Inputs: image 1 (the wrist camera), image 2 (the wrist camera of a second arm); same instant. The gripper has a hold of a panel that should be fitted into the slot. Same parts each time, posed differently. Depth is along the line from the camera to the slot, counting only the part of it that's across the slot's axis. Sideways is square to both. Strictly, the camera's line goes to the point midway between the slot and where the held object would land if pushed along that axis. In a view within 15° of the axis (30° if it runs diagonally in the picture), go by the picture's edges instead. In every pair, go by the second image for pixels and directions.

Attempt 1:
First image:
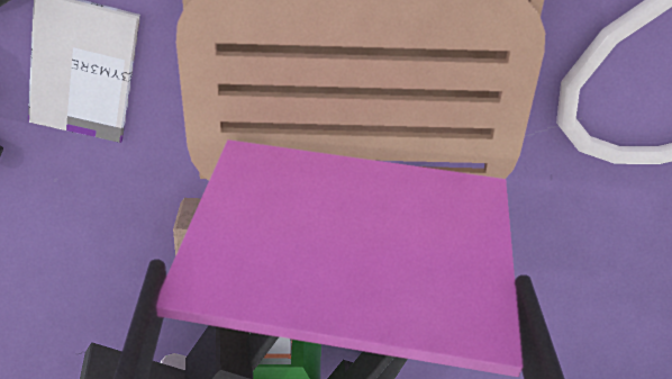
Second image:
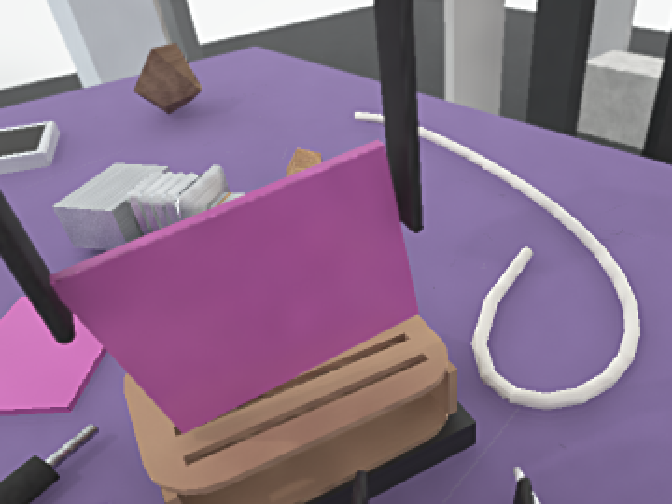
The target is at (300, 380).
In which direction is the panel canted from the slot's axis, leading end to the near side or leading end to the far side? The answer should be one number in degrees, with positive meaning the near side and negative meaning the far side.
-5
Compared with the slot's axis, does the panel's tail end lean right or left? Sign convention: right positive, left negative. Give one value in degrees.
-8
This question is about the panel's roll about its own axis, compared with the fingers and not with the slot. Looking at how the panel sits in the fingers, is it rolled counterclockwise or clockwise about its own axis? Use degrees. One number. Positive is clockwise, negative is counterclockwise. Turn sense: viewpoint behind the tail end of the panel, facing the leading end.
0
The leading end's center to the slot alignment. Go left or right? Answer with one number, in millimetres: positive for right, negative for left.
-2.3
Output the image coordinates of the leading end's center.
(306, 367)
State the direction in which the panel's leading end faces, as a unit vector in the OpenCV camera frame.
[0.13, 0.63, 0.76]

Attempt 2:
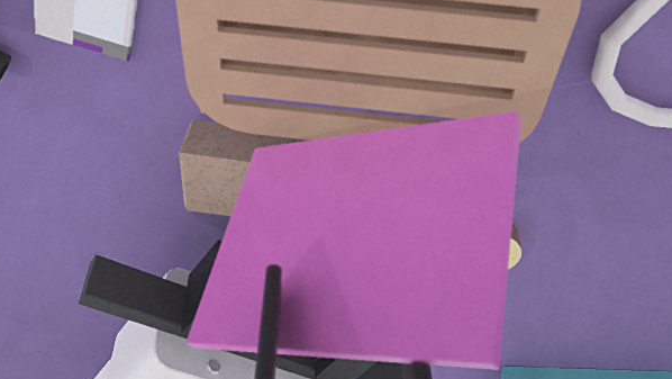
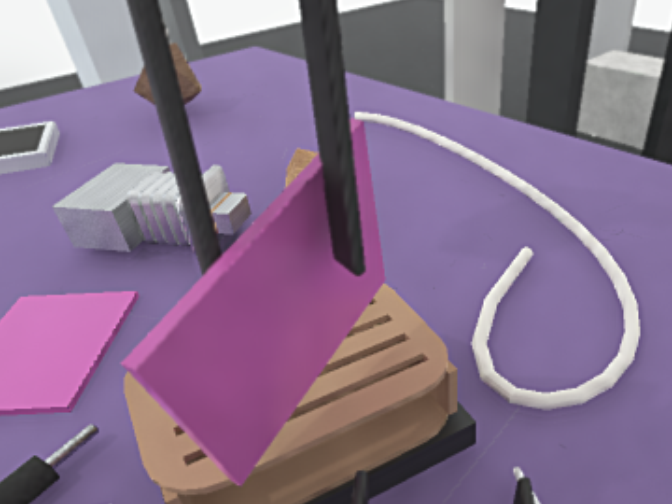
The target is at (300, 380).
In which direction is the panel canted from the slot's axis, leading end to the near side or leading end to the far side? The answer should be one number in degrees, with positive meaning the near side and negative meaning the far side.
-14
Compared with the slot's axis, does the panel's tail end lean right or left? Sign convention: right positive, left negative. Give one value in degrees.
-4
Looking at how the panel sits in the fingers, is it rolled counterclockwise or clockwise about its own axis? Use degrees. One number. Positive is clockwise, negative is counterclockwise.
-34
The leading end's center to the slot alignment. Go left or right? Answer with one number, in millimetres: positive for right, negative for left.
-5.0
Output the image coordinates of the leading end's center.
(317, 369)
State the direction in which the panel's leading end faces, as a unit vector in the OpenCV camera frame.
[0.02, 0.55, 0.84]

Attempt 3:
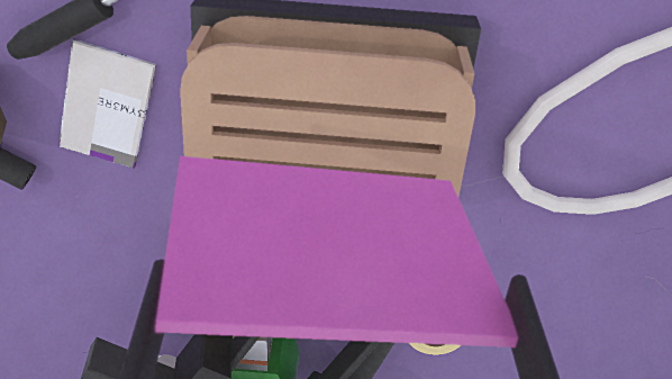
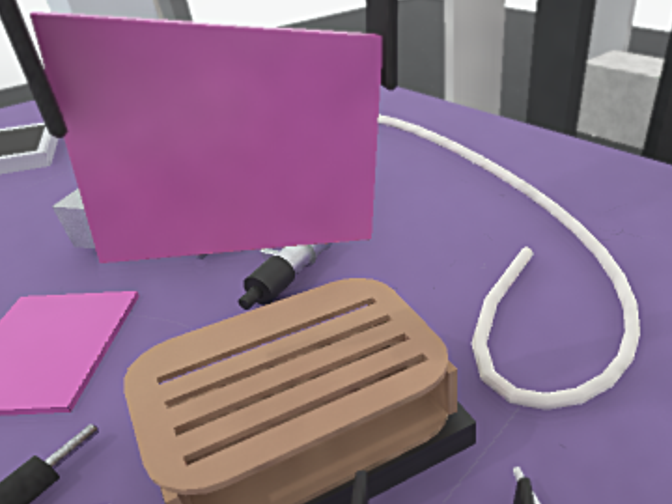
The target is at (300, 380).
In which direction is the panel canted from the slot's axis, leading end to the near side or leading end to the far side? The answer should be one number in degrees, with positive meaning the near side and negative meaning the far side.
2
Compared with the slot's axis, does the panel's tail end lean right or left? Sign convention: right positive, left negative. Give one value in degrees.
10
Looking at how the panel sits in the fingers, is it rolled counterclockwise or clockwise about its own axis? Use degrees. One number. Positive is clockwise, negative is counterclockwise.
7
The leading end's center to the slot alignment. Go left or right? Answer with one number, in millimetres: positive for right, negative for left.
4.0
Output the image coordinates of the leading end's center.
(247, 247)
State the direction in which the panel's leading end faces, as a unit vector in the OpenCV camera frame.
[-0.12, 0.79, 0.61]

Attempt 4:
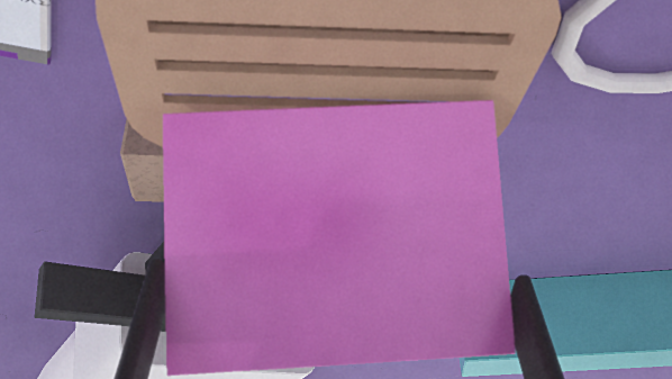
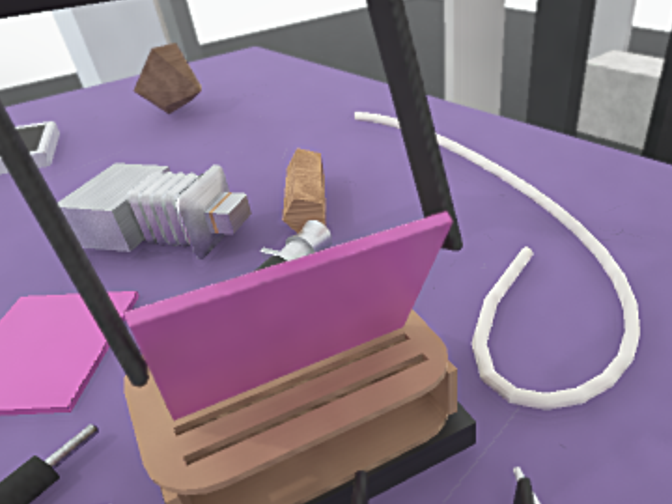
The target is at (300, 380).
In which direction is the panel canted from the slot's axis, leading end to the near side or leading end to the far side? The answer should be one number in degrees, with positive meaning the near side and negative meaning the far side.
-26
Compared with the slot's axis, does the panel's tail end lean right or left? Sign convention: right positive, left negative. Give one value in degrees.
9
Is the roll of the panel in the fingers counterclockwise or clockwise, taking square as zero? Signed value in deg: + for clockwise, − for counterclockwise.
1
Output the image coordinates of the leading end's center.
(297, 365)
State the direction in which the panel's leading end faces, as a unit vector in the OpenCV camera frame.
[-0.26, 0.42, 0.87]

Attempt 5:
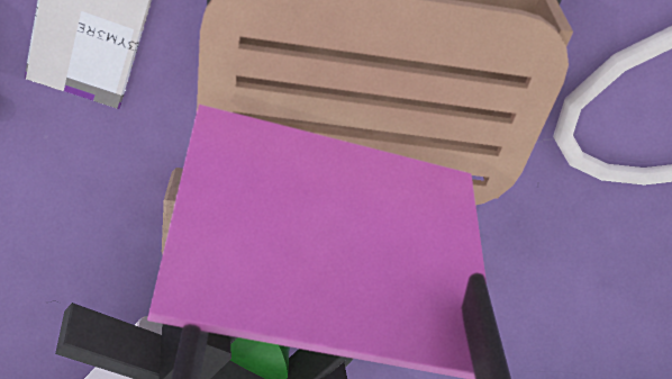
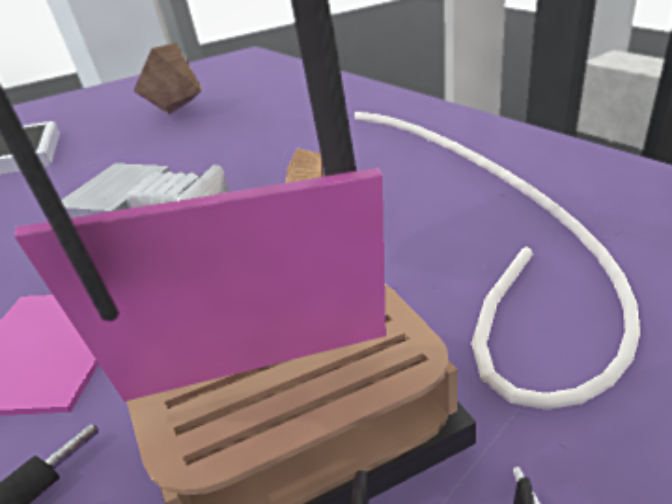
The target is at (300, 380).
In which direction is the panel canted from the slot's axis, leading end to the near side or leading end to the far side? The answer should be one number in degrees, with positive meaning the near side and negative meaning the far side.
-9
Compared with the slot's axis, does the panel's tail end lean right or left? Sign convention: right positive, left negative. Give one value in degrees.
1
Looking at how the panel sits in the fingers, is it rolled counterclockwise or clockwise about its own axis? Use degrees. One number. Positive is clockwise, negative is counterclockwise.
16
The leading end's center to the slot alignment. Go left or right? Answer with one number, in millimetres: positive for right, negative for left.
8.5
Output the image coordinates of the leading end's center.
(262, 363)
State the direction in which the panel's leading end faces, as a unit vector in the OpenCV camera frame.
[-0.05, 0.64, 0.76]

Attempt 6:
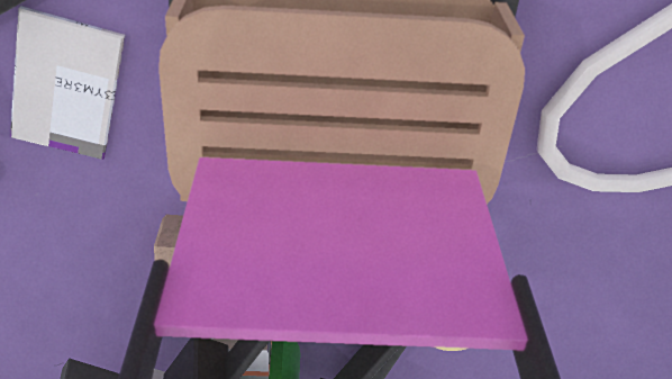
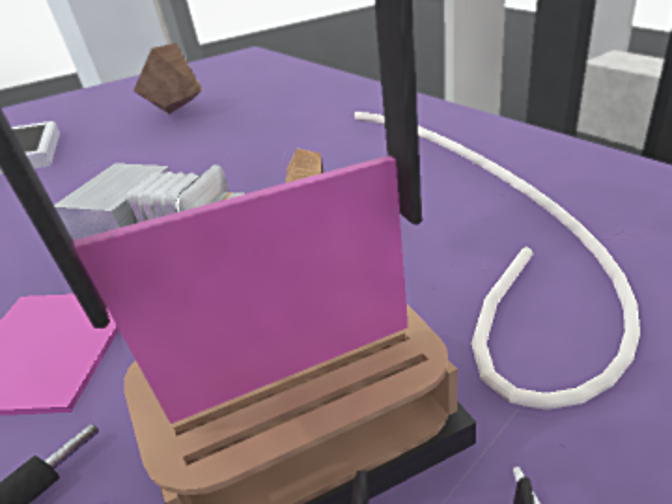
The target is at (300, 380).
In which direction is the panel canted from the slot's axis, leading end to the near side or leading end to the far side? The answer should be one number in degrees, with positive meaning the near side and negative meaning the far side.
0
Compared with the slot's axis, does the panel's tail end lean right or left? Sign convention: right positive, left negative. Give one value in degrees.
0
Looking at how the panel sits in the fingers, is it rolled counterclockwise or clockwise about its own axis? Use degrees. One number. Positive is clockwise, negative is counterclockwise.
0
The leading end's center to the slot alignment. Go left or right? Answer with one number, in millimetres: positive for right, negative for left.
0.0
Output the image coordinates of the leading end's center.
(297, 369)
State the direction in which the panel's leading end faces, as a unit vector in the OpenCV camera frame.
[0.03, 0.74, 0.68]
